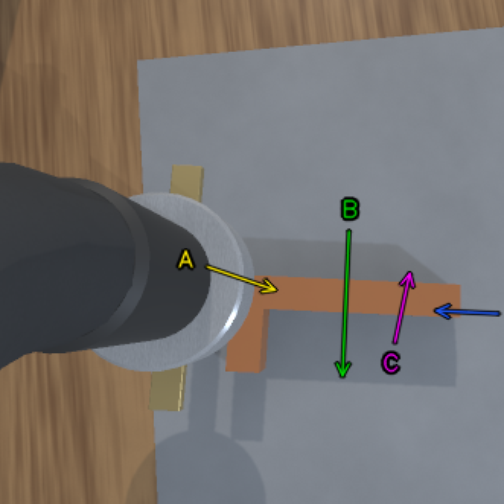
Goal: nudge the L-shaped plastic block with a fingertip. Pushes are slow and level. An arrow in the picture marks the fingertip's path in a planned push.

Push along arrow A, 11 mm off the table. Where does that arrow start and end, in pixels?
From (207, 266) to (275, 289)

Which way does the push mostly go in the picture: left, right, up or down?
right

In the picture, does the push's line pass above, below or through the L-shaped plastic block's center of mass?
Through it

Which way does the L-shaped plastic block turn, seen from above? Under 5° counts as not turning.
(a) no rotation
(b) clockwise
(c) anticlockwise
a
